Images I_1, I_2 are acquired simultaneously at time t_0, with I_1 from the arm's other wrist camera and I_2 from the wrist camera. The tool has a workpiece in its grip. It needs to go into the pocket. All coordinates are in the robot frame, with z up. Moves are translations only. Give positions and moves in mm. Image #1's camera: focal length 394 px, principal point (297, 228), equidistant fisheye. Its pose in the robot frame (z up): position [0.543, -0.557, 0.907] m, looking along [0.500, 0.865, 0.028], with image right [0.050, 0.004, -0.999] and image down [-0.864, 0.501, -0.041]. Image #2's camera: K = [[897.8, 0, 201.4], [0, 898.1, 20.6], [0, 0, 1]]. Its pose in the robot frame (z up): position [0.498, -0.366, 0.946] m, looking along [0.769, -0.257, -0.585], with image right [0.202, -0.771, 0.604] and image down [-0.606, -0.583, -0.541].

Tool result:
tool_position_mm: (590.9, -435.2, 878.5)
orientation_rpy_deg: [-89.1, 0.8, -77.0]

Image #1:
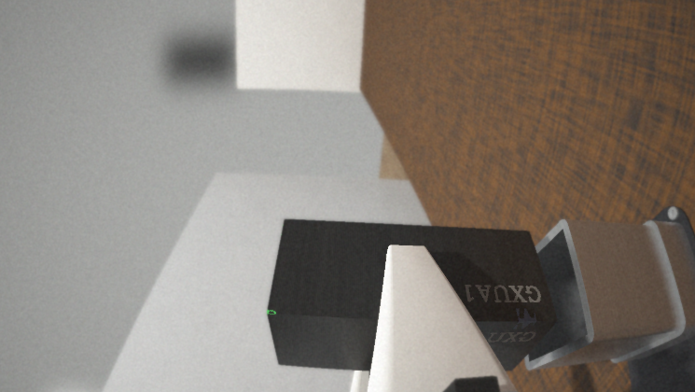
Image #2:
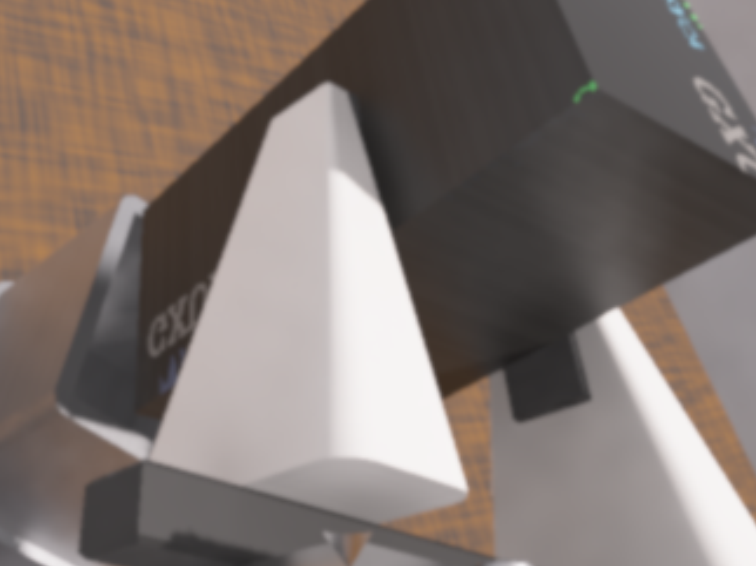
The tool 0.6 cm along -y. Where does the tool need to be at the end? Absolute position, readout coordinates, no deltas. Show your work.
Now at (590.9, -435.2, 878.5)
Move by (0.0, -6.0, 0.0)
x: 590.9 + 0.0 = 590.9
y: -435.2 - 6.0 = -441.2
z: 878.5 + 0.0 = 878.5
Final answer: (590.9, -441.2, 878.5)

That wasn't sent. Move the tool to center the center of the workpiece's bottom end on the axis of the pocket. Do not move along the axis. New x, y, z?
(591.9, -435.2, 878.5)
